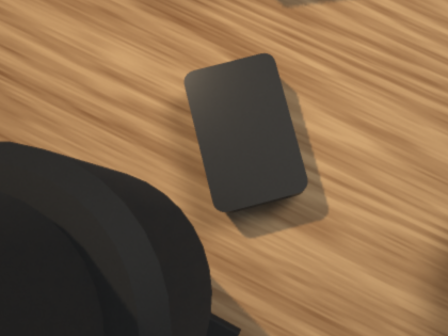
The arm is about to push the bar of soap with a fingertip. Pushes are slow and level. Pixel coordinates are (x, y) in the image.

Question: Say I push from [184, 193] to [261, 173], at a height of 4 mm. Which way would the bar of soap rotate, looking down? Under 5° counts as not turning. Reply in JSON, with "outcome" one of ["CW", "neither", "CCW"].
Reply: {"outcome": "CCW"}

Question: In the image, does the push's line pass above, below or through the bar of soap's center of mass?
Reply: Below it

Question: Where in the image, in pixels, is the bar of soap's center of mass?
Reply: [246, 134]

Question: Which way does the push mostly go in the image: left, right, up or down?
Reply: right
